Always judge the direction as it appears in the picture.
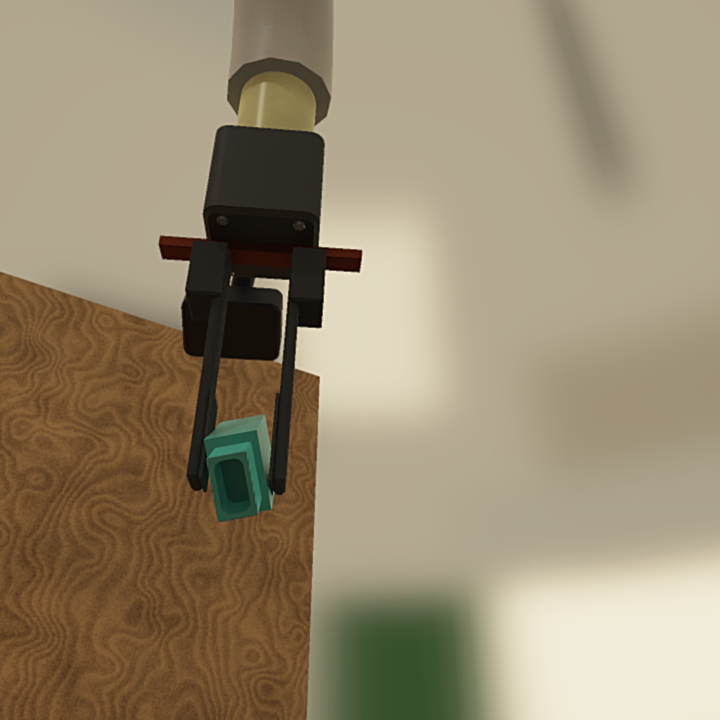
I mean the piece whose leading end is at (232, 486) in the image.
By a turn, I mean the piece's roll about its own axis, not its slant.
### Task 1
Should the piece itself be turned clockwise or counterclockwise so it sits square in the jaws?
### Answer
Clockwise
